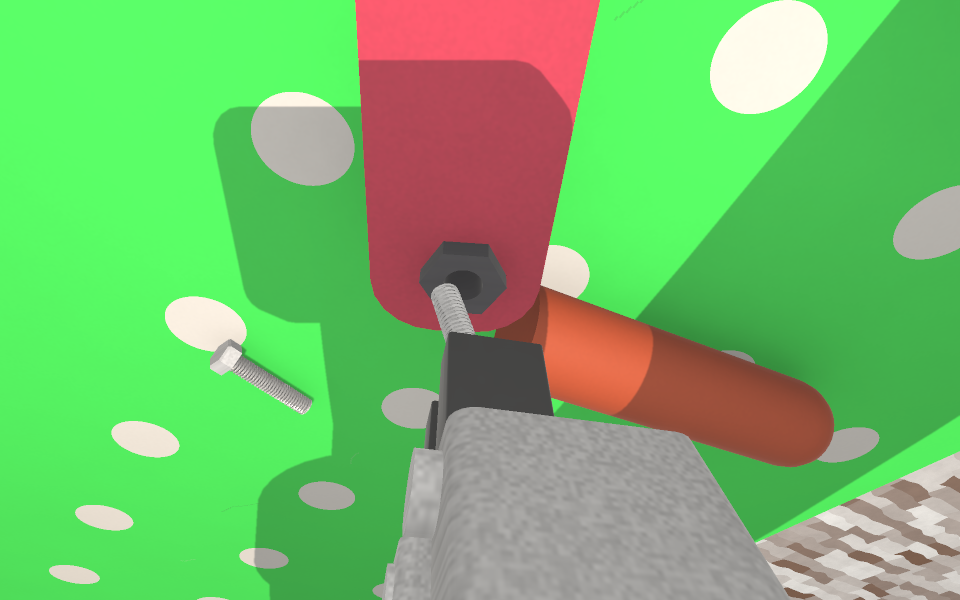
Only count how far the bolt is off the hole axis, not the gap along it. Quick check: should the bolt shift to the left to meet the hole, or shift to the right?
It should shift to the right.
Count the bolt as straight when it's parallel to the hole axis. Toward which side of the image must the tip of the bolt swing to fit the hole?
Right
